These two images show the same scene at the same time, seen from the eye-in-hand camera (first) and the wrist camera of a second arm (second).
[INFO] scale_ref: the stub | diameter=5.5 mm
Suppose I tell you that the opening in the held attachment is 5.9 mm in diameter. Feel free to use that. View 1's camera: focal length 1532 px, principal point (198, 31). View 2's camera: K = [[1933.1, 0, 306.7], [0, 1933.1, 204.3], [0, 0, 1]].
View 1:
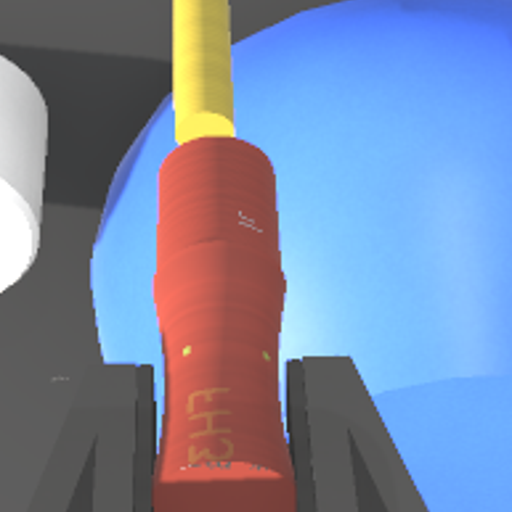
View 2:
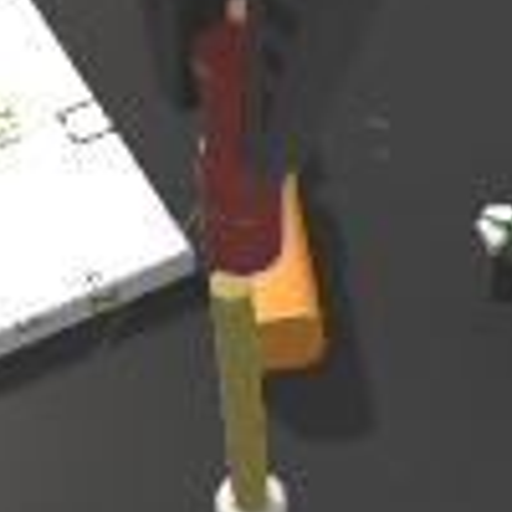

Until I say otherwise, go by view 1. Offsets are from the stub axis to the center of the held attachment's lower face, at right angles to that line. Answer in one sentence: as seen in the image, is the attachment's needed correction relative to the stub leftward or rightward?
Its needed correction is leftward.
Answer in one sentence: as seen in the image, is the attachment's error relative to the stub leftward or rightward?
Its error is rightward.
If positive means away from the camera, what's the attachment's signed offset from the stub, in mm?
-2 mm
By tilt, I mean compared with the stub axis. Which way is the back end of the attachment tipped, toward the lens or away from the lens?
Toward the lens
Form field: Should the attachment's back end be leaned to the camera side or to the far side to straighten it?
The back end should be leaned 3° to the far side.
